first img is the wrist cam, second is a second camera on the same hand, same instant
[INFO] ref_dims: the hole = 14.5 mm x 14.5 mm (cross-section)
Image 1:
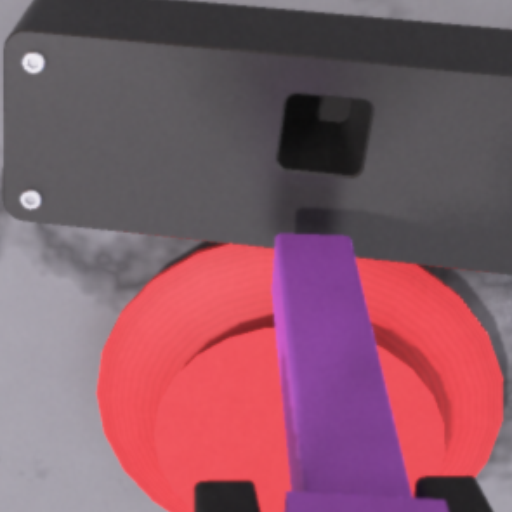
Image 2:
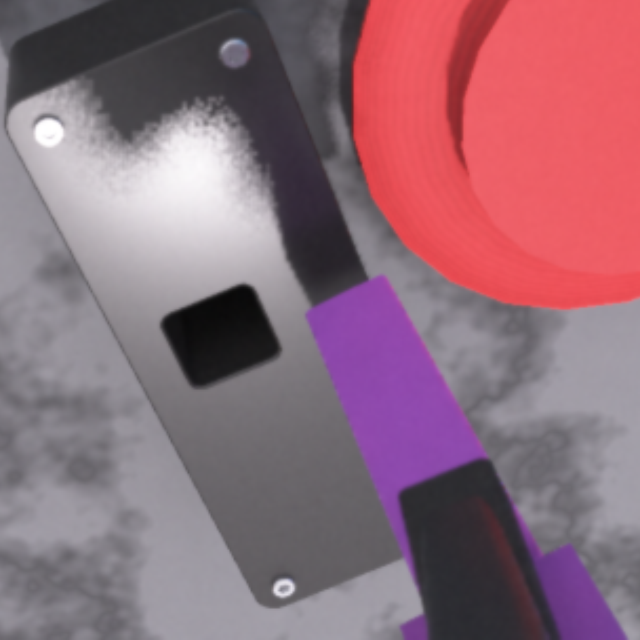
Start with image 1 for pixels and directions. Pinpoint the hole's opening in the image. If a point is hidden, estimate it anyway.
(324, 136)

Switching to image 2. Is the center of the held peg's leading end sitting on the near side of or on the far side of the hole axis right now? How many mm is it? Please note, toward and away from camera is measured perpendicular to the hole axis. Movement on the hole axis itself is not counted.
1.4 mm to the near side

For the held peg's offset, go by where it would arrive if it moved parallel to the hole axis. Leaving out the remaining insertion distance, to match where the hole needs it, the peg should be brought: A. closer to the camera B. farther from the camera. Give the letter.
B

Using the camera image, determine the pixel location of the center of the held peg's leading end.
(360, 324)

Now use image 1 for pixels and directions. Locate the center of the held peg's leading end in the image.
(310, 264)

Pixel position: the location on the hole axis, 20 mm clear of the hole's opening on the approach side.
(333, 190)

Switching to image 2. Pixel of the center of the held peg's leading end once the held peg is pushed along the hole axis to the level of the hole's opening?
(344, 288)

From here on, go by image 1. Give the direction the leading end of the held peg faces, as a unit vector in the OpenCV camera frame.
[0.09, -0.44, 0.89]

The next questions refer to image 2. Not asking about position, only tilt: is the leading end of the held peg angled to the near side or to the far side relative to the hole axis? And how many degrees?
2° to the far side

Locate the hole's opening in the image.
(221, 337)

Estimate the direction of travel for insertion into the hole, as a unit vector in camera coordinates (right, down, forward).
[-0.15, -0.42, 0.90]

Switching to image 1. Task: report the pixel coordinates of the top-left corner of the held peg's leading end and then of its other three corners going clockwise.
(278, 234), (347, 236), (341, 293), (274, 290)

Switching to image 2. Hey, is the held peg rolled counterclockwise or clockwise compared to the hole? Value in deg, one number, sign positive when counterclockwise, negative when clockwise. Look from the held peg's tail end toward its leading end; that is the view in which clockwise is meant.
+4

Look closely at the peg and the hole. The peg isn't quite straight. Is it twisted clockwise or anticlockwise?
anticlockwise

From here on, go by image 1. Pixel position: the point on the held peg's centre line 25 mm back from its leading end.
(325, 358)

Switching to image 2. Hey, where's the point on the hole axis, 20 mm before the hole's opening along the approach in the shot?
(242, 420)

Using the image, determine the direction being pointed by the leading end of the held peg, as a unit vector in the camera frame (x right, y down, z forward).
[-0.16, -0.38, 0.91]

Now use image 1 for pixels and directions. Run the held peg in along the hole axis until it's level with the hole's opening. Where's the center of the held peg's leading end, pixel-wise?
(307, 235)

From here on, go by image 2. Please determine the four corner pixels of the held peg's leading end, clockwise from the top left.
(307, 311), (381, 275), (411, 336), (339, 372)

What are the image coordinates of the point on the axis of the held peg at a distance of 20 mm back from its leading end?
(399, 405)

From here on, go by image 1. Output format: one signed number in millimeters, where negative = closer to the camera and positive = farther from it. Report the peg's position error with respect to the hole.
19.2

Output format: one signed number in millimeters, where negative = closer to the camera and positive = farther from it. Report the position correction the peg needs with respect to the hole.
-19.2

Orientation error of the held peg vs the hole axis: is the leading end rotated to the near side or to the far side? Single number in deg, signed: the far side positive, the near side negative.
-2

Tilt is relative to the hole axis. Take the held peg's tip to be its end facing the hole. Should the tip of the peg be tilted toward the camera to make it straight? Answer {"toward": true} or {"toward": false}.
{"toward": false}
